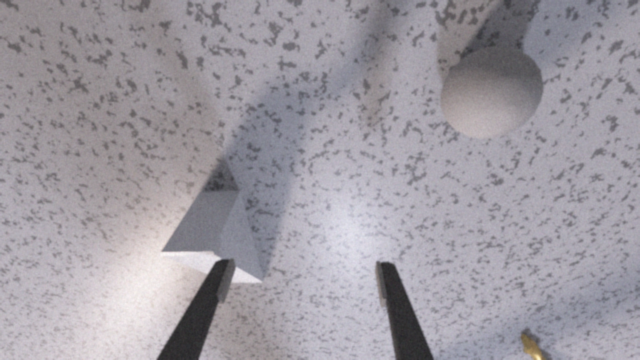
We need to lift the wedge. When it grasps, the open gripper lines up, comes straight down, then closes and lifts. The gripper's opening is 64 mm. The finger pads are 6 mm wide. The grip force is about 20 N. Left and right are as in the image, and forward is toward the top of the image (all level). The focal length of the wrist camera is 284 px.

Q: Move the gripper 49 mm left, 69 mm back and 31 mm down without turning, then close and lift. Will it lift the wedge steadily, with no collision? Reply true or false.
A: false
